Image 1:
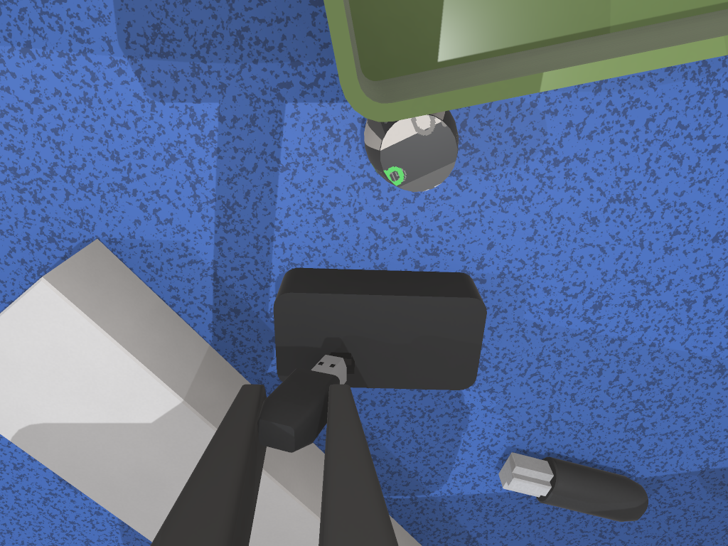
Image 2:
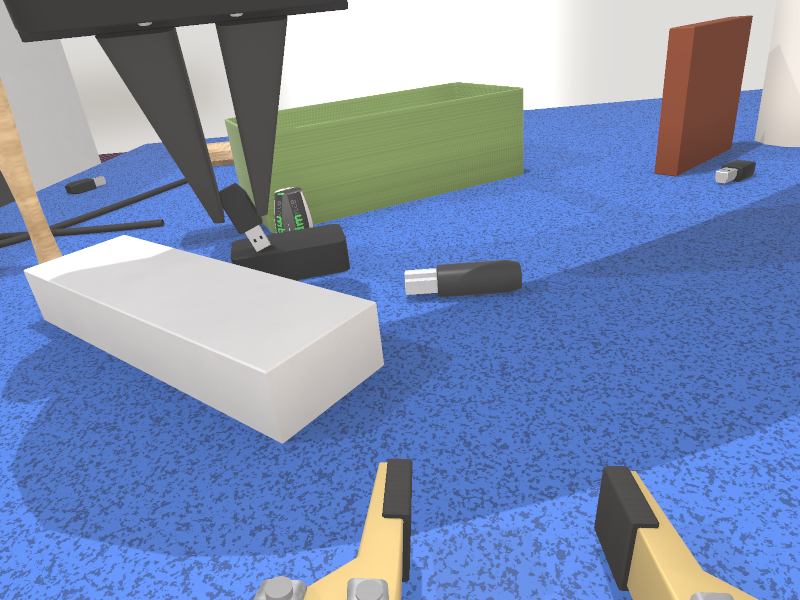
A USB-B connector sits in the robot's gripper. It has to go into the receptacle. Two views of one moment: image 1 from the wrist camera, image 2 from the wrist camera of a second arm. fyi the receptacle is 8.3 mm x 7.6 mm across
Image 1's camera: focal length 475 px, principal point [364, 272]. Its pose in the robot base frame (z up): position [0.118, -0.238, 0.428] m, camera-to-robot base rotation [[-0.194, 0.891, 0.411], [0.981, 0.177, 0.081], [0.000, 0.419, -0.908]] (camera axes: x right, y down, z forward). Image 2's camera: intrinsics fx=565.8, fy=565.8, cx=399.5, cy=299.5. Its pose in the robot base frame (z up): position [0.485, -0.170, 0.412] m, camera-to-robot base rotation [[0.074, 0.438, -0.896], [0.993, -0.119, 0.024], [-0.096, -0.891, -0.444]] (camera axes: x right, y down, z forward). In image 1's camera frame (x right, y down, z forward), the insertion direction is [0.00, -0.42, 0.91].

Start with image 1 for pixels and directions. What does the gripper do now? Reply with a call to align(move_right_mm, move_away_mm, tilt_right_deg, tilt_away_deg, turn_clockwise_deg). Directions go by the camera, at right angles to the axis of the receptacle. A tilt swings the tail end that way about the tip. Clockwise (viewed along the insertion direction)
align(1.8, -0.4, 20, 6, 2)
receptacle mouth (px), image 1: [340, 363]
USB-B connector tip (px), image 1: [334, 366]
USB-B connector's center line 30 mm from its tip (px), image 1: [286, 423]
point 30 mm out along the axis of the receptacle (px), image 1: [335, 436]
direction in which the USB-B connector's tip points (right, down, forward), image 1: [0.33, -0.28, 0.90]
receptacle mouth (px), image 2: [267, 248]
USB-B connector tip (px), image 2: [263, 247]
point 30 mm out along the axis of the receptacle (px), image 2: [255, 193]
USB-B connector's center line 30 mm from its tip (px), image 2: [232, 196]
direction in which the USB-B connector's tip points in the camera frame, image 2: [0.44, 0.82, 0.37]
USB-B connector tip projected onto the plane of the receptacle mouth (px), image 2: [264, 249]
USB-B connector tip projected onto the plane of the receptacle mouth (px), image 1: [334, 364]
